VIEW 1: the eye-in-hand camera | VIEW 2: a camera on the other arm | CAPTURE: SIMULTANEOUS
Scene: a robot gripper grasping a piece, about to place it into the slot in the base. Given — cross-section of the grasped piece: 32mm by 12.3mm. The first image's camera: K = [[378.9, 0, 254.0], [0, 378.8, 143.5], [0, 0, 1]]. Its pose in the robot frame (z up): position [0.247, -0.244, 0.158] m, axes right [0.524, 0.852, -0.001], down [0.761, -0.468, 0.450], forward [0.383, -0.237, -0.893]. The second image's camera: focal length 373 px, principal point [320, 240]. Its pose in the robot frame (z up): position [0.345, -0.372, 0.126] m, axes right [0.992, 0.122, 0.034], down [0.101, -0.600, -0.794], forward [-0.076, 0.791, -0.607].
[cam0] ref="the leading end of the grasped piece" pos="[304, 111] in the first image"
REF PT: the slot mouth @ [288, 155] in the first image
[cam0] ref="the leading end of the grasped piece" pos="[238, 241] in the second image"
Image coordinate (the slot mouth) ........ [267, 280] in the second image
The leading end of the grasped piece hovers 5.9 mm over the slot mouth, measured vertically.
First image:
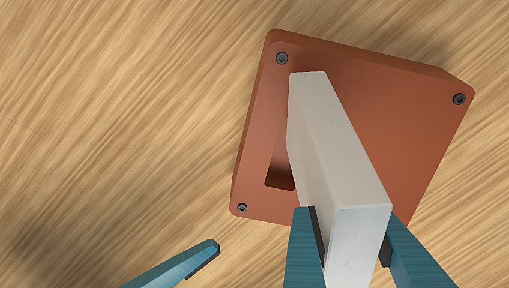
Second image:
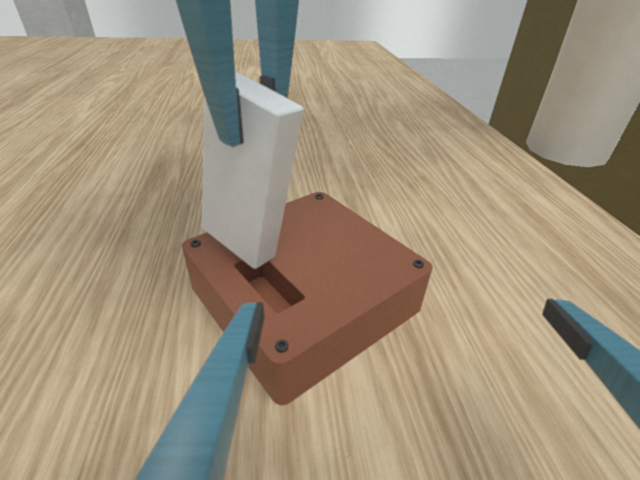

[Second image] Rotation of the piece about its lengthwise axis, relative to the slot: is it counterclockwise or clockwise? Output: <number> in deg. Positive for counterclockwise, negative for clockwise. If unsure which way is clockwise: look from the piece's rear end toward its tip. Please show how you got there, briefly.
Across its tip, its midline runs from [212, 222] to [265, 262]
Matched to the slot, that would run from [220, 219] to [257, 265]
So it's rolled about 14° counterclockwise
So: 14

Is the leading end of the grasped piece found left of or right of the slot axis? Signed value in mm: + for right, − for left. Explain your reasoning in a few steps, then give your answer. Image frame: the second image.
Tip at [238, 241], slot at [267, 280]
Gap along the axis ≈ 5.9 mm
Pushed straight in, it lands at [239, 252]
Its miss has a component of 25.5 px left
Scale that way ≈ 2.52 px/mm
Offset = 25.5 / 2.52 = 10.1 mm
So: -10.1

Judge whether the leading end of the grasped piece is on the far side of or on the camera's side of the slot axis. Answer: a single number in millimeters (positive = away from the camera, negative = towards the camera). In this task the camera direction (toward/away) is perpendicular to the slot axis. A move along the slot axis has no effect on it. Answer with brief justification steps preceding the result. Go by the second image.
The second image: tip at [238, 241], slot at [267, 280]
The first image: tip at [304, 111], slot at [288, 155]
Let g be the gap along the axis, d the offset away from the second image's camera, and s the offset to the right in the second image
s ≈ -10.1 mm
In the second image it looks 16.9 mm out along the axis: 0.73 g + 0.69 d + 0.03 s = 16.9
In the first image it looks -14.5 mm out along the axis: 0.48 g - 0.56 d + 0.67 s = -14.5
Solving: g = 5.8 mm, d = 18.8 mm
So: 18.8

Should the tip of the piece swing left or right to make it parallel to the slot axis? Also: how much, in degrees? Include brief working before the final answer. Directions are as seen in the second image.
Tip at [238, 241]
50 mm back along its center line: [249, 127]
If it were straight, that would be at [222, 121]
The difference has a component of 26.4 px right
At about 3.11 px/mm, that's 26.4 / 3.11 = 8.5 mm
Its rear end leans asin(8.5 / 50) = 10° that way, so its tip points left
So: right, 10 deg

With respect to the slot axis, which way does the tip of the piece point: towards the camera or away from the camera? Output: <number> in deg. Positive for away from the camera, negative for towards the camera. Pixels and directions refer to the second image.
5

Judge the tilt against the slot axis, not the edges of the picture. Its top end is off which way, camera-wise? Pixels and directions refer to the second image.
Toward the camera.
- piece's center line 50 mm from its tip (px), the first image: [340, 215]
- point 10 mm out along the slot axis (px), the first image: [291, 168]
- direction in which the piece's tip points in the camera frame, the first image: [-0.08, -0.60, 0.80]
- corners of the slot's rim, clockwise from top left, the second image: [232, 264], [260, 252], [306, 298], [276, 314]
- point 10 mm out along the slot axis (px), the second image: [266, 260]
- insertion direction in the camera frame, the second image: [-0.03, 0.79, 0.61]
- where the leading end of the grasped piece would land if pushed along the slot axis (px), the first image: [302, 106]

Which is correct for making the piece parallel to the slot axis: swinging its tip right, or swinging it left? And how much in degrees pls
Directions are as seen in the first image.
right, 2 deg
